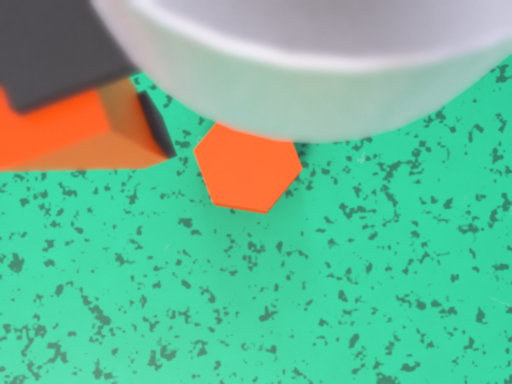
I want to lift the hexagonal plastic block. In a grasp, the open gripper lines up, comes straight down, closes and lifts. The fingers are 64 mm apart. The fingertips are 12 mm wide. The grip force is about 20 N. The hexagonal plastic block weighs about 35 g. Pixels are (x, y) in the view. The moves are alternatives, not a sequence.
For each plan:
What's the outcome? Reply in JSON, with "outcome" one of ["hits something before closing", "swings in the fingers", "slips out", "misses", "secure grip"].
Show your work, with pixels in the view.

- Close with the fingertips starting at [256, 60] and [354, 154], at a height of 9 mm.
Way in: clear.
Between the pads: nothing. They close 7 mm to the side of it.
Answer: {"outcome": "misses"}

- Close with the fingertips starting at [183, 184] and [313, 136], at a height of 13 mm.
Way in: clear.
The fingers overlap it by 11 mm from their tips.
Width at the pads: 42 mm
Once gripped, the pads press on it head-on.
Weight: about 35 g
Center of mass: [247, 162], 1 mm horizontally from the middle of where it's gripped
The pads can hold that.
Answer: {"outcome": "secure grip"}
